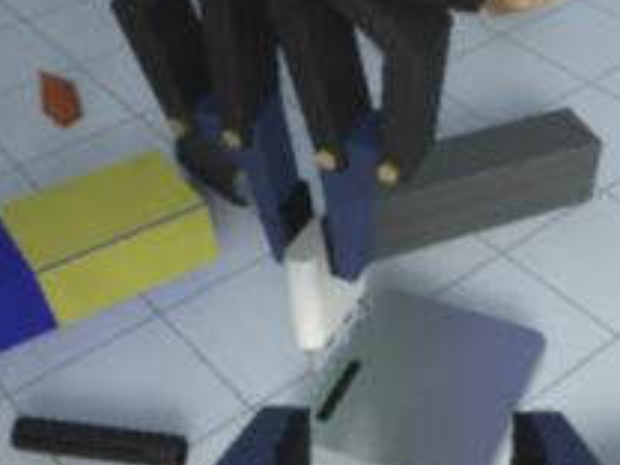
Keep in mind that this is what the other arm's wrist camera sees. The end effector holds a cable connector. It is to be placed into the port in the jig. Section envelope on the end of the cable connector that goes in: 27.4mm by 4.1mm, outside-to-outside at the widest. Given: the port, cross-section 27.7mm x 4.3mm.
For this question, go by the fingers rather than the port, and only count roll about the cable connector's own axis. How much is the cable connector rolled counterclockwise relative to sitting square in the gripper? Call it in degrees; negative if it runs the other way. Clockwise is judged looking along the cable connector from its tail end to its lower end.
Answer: 0.0
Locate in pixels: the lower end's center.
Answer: [334, 341]
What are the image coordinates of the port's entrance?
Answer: [339, 390]
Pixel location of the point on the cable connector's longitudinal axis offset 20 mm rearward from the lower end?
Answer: [328, 288]
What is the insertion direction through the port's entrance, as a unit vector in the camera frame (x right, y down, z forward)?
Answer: [0.01, 0.60, 0.80]
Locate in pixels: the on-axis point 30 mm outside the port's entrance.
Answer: [332, 324]
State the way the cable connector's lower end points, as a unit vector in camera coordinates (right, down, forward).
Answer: [0.01, 0.67, 0.74]
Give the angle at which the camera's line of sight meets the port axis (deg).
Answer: 40.2
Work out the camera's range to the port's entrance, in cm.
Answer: 27.0 cm
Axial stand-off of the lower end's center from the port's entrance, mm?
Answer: 23 mm
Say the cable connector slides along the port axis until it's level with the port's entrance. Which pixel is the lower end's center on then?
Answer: [339, 389]
